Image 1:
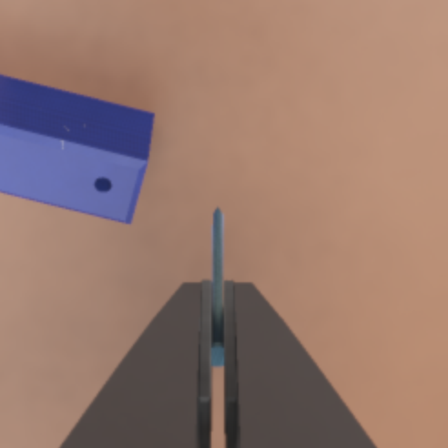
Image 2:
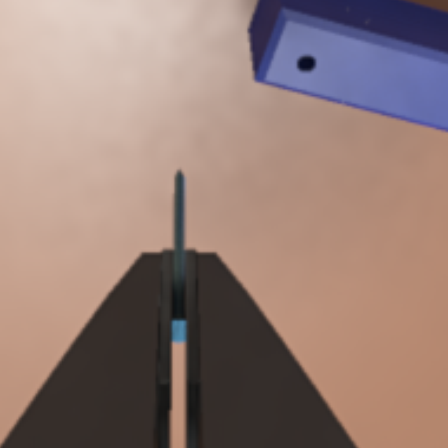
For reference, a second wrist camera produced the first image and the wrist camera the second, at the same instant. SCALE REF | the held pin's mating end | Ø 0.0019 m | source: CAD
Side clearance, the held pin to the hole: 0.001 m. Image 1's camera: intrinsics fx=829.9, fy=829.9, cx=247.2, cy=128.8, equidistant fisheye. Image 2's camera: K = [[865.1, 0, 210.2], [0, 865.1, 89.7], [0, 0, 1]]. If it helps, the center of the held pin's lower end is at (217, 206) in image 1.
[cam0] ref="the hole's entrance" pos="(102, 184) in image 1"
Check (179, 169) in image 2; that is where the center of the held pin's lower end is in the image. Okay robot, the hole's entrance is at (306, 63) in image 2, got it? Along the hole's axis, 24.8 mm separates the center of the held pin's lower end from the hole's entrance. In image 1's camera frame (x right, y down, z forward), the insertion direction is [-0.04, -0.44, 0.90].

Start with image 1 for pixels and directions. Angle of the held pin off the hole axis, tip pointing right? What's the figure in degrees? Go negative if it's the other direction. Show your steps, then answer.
Tip at (217, 206)
30 mm back along its center line: (217, 307)
If it were straight, that would be at (220, 303)
The difference has a component of 1.8 px left
At about 6.18 px/mm, that's 1.8 / 6.18 = 0.3 mm
Its back end leans asin(0.3 / 30) = 1° that way, so its tip points right
Final answer: 1
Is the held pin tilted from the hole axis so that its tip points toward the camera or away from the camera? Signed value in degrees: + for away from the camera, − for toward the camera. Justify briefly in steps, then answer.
Tip at (217, 206)
30 mm back along its center line: (217, 307)
If it were straight, that would be at (220, 303)
The difference has a component of 4.2 px away from the camera
At about 4.88 px/mm, that's 4.2 / 4.88 = 0.9 mm
Its back end leans asin(0.9 / 30) = 2° that way, so its tip points toward the camera
Final answer: -2
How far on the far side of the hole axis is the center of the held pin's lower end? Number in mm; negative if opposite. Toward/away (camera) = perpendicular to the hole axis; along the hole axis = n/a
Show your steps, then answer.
Image 1: tip at (217, 206), hole at (102, 184)
Image 2: tip at (179, 169), hole at (306, 63)
Let g be the gap along the axis, d the offset away from image 1's camera, and s the offset to the right in image 1
s ≈ 24.1 mm
In image 1 it looks -0.6 mm out along the axis: 0.51 g + 0.85 d - 0.11 s = -0.6
In image 2 it looks 13.2 mm out along the axis: 0.47 g - 0.81 d - 0.35 s = 13.2
Solving: g = 24.7 mm, d = -12.4 mm
Final answer: -12.4
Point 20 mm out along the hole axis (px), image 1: (92, 233)
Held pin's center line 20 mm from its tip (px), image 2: (179, 236)
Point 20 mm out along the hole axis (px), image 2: (318, 113)
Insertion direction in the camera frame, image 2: [-0.02, -0.49, 0.87]
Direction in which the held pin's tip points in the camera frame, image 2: [-0.03, -0.46, 0.89]
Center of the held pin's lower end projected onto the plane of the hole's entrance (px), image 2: (181, 102)
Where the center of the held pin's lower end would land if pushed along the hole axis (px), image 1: (216, 147)
